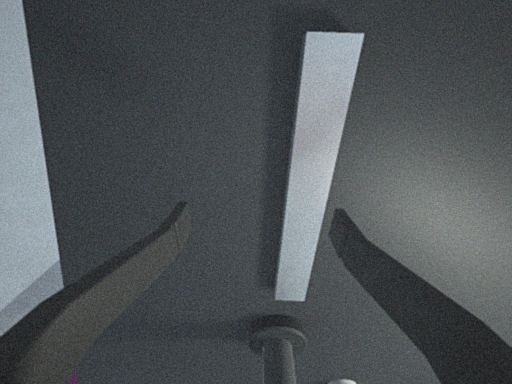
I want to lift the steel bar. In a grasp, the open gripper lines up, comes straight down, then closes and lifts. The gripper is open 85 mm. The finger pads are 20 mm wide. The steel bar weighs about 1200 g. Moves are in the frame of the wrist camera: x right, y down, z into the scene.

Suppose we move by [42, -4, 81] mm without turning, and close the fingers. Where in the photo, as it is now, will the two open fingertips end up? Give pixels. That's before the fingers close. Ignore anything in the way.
[257, 202] and [343, 206]

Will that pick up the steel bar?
Yes

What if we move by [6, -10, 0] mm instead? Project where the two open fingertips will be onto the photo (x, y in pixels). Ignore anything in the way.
[200, 198] and [341, 205]

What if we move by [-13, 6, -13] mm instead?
[158, 230] and [316, 237]

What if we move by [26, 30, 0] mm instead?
[233, 265] and [375, 271]

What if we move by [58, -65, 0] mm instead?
[286, 107] and [427, 114]

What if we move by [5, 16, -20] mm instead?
[187, 252] and [355, 259]

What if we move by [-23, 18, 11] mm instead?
[160, 240] and [290, 246]

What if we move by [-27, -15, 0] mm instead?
[145, 191] and [286, 197]

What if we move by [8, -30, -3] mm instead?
[202, 164] and [346, 171]
